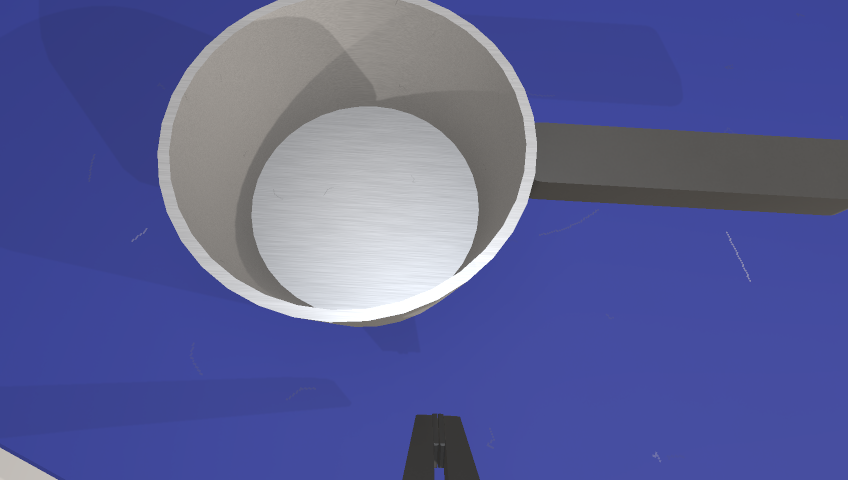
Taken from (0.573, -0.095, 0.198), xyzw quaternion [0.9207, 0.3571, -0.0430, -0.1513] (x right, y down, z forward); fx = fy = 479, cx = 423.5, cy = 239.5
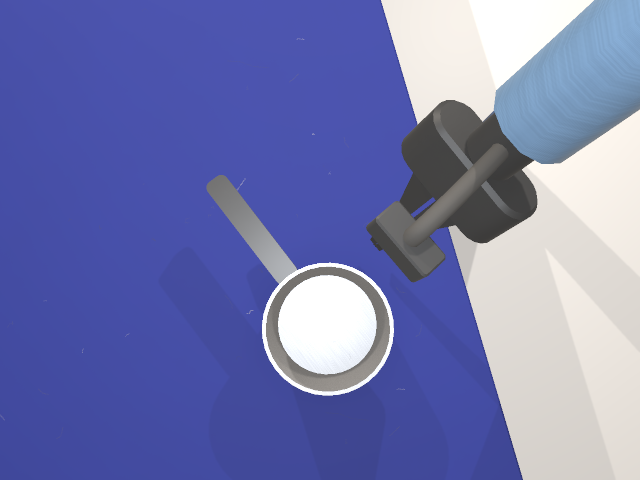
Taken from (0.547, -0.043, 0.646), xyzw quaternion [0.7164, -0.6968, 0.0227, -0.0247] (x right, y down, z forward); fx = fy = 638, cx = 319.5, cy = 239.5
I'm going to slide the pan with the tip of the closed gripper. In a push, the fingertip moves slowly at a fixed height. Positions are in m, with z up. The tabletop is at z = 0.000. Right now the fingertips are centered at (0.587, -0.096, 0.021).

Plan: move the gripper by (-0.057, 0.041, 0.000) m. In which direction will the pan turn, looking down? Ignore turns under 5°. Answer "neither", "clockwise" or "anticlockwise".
neither

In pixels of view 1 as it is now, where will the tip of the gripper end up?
(396, 235)

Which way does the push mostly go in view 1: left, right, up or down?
up
